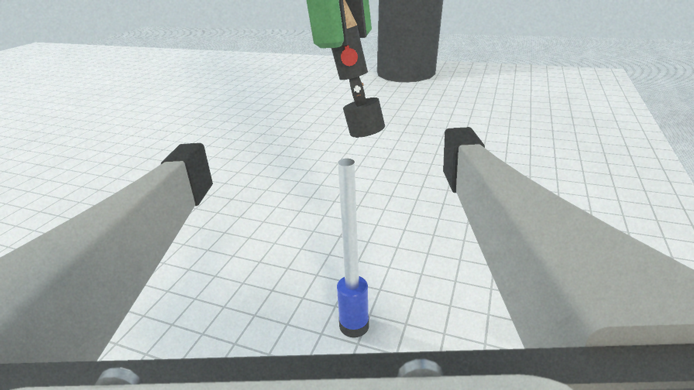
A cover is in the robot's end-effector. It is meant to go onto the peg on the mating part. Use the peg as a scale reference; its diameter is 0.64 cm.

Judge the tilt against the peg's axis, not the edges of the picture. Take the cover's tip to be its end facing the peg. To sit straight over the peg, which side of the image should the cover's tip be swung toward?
Left
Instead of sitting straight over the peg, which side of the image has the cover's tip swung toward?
Right
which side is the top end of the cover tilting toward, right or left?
left
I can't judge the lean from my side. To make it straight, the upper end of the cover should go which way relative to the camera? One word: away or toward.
toward
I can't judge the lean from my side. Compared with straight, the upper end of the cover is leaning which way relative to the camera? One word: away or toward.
away
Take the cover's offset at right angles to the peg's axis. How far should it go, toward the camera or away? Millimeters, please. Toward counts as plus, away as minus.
+19.2 mm
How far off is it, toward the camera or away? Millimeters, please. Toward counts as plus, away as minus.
-19.2 mm
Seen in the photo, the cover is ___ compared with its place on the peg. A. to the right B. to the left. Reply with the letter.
A
